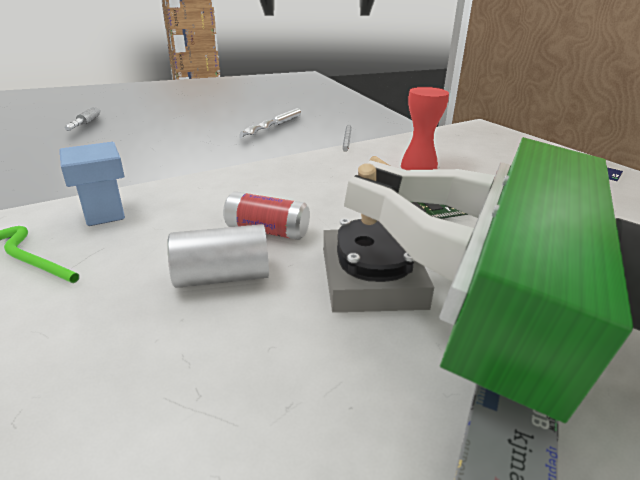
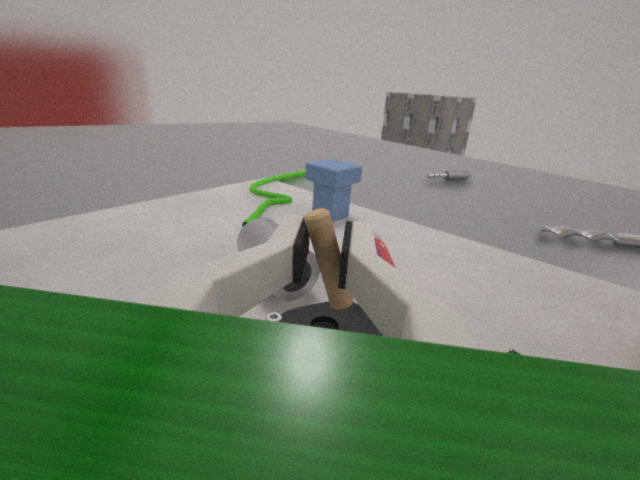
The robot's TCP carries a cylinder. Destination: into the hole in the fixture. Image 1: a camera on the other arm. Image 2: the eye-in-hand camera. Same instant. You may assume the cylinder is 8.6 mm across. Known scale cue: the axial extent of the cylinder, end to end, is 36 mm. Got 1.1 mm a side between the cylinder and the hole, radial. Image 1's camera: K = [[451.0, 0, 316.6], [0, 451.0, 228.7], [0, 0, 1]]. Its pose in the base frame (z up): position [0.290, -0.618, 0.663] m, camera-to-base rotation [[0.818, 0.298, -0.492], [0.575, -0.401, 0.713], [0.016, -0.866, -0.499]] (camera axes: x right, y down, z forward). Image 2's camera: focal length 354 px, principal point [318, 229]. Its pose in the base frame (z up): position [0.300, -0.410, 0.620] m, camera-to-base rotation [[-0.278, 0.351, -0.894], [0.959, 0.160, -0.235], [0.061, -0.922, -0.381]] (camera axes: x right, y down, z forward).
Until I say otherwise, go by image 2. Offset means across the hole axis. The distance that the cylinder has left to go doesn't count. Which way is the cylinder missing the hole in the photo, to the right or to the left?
It's missing it to the right.

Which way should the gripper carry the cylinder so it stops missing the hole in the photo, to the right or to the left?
It should carry it to the left.

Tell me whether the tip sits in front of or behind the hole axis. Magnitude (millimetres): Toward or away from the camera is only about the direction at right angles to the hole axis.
in front, 0.2 mm

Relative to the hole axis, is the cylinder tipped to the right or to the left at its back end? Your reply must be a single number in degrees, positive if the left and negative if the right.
+19
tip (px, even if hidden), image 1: [369, 220]
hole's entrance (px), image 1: [364, 240]
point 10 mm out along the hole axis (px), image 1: [365, 224]
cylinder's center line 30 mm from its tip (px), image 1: [367, 177]
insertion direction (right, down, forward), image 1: [-0.02, 0.87, 0.50]
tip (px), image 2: [342, 304]
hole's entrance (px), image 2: [324, 324]
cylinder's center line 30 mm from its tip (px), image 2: [321, 229]
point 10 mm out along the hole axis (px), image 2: [326, 302]
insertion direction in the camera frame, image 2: [-0.06, 0.92, 0.38]
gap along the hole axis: 9.8 mm
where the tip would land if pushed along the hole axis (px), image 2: [340, 326]
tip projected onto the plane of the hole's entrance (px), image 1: [368, 236]

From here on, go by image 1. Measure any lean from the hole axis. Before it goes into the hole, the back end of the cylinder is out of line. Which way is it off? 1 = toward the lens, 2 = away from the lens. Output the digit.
1

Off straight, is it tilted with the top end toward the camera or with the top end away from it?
Top toward

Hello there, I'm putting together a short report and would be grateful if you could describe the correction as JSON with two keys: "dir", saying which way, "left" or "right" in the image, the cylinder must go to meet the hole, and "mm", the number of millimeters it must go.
{"dir": "left", "mm": 1.8}

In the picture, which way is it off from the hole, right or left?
right
